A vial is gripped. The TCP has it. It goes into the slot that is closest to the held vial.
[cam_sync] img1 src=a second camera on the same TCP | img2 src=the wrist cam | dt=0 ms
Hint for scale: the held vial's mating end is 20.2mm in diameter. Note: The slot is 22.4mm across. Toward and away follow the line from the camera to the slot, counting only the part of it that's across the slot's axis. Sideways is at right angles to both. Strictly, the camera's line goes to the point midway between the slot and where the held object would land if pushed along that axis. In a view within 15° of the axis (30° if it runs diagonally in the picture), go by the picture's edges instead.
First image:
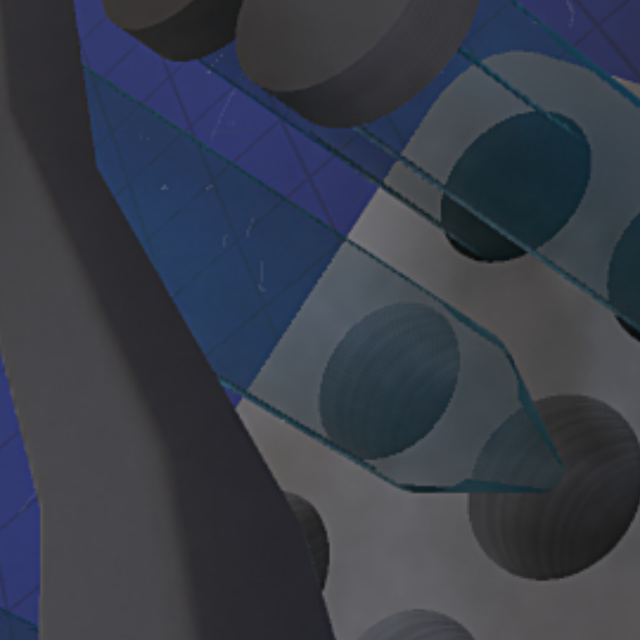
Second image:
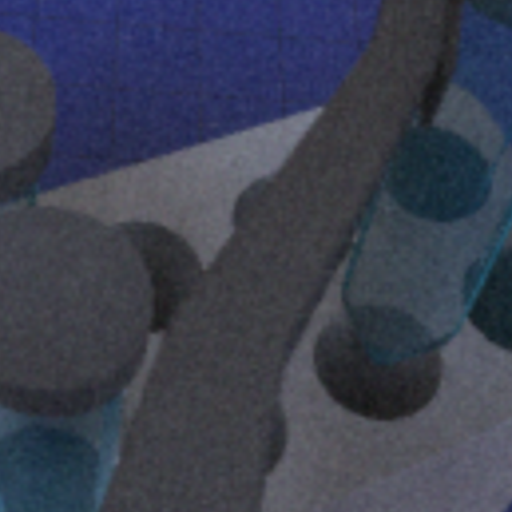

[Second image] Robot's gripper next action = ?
Move the vial 1.1 mm towards the camera. Then push it straight in.
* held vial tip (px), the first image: (543, 472)
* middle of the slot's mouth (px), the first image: (552, 485)
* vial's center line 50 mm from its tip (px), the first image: (234, 279)
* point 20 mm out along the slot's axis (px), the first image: (438, 413)
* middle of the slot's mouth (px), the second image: (378, 361)
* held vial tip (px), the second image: (381, 352)
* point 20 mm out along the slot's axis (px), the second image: (405, 303)
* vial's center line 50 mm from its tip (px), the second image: (452, 183)
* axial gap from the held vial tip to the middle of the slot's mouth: 1.1 mm
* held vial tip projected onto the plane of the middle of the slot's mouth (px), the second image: (379, 355)
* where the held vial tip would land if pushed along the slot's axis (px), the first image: (550, 476)
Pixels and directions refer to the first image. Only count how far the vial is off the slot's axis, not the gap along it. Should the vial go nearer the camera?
Yes
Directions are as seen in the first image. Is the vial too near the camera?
No
